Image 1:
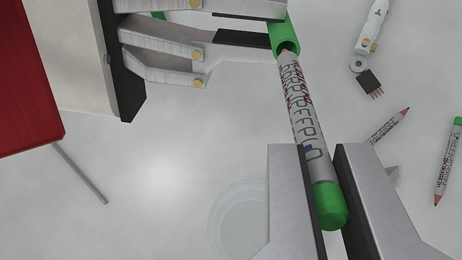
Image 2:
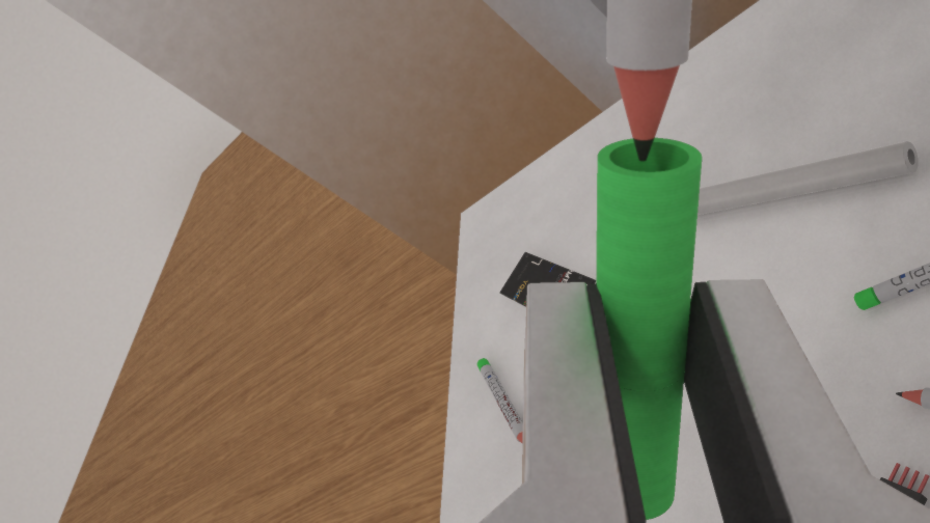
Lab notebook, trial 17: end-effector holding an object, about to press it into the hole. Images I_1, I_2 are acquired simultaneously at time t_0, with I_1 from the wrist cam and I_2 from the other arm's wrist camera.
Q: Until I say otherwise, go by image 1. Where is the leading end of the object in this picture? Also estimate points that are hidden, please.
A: [283, 48]
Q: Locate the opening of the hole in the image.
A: [286, 50]
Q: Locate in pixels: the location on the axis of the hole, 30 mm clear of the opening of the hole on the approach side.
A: [297, 89]
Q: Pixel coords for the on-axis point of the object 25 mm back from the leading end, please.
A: [292, 80]
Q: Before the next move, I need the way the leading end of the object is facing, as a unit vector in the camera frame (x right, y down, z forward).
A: [0.00, -0.59, 0.81]
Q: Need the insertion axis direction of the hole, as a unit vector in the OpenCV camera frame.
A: [0.00, -0.59, 0.81]
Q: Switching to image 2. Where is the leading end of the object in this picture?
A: [642, 159]
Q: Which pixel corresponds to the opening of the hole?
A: [648, 156]
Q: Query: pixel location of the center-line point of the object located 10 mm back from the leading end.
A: [646, 64]
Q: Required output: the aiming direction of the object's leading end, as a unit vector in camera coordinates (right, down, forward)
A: [0.08, 0.86, 0.50]
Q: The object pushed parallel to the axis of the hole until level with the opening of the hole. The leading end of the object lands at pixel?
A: [642, 161]
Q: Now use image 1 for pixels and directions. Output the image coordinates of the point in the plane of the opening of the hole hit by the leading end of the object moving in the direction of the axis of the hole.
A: [283, 48]
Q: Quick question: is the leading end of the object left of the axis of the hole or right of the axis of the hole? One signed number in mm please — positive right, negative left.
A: -1
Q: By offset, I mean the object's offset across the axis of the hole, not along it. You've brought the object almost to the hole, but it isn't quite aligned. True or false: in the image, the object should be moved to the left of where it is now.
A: False
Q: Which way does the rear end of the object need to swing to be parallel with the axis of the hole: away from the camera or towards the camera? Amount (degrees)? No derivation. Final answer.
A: 0°
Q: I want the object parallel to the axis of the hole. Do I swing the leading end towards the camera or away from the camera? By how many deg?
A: 0°
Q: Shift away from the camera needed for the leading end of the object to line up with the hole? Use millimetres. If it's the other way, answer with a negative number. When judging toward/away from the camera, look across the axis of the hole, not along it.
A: 1
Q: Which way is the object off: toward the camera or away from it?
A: Toward the camera, 1 mm.
